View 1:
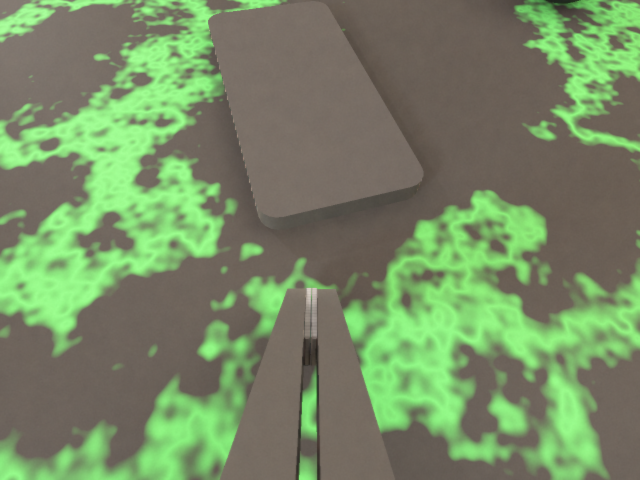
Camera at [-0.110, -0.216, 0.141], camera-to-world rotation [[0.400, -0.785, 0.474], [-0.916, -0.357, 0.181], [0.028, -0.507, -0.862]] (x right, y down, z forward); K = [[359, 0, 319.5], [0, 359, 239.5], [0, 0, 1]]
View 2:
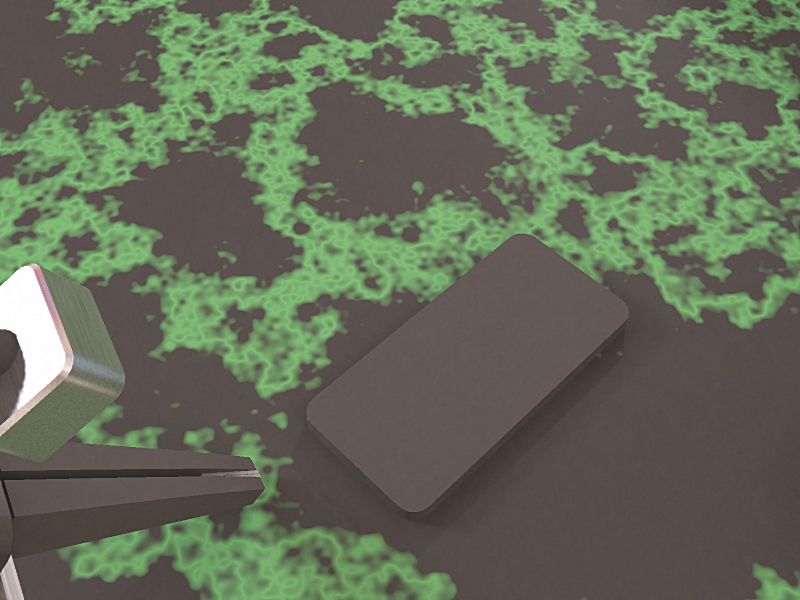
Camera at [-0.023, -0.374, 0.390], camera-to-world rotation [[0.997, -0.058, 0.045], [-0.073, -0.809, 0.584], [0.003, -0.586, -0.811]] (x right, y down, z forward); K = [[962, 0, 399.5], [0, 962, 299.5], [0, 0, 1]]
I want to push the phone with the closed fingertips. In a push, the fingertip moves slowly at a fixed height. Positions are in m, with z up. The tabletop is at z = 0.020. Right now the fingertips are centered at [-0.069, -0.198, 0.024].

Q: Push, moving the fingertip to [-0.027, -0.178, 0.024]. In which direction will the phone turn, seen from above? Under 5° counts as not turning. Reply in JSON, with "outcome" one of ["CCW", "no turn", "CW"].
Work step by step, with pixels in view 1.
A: The push goes from [311, 299] to [306, 191].
In view 1, it goes mostly up.
The center of mass is at [299, 92].
The push's line passes through the center of mass.
Pushing up, through the center of mass, slides it with almost no turn.
Answer: {"outcome": "no turn"}
